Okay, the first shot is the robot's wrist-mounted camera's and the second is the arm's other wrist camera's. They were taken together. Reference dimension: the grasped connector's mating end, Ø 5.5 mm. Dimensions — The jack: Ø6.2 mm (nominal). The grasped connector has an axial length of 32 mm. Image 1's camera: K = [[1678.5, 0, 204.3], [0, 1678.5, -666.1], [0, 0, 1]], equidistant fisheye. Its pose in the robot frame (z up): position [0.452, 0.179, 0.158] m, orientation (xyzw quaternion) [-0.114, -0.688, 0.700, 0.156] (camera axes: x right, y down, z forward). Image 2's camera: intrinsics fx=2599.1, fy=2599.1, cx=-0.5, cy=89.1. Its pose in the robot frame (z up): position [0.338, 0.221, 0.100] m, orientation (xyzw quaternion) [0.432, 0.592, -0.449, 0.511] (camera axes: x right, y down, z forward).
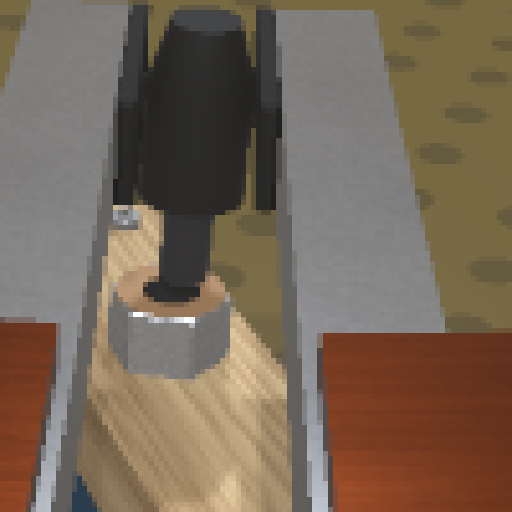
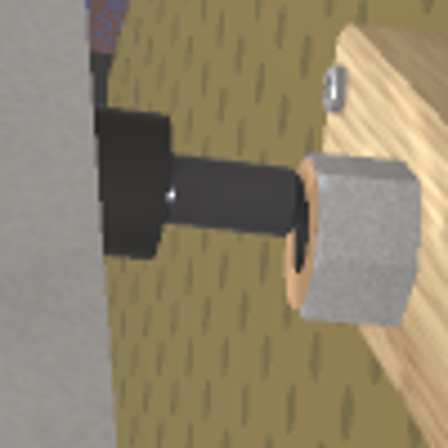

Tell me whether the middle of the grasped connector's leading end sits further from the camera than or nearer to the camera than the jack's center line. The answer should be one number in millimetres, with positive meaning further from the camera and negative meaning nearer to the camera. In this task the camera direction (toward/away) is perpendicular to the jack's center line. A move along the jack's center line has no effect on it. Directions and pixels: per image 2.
1.2
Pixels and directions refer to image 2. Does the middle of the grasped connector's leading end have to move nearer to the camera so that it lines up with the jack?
yes
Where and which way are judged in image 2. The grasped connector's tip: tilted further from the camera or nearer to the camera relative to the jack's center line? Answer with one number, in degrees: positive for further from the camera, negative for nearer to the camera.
0.6
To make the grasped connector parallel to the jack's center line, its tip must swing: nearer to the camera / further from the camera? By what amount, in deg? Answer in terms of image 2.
nearer, 0.6 degrees
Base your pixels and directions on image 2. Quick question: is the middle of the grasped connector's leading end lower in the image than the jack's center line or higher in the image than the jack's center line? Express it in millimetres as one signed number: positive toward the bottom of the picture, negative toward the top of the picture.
-2.3
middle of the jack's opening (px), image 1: (171, 290)
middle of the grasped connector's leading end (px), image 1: (182, 278)
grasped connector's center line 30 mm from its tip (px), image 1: (205, 33)
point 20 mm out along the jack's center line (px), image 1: (180, 129)
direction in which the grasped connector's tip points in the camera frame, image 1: [-0.08, 1.00, -0.03]
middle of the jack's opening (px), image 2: (301, 234)
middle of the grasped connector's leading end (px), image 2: (298, 203)
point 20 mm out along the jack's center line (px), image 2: (43, 211)
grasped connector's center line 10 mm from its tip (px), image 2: (171, 188)
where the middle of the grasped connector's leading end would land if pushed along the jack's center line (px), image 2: (301, 203)
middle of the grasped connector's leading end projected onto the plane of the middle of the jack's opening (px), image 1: (182, 280)
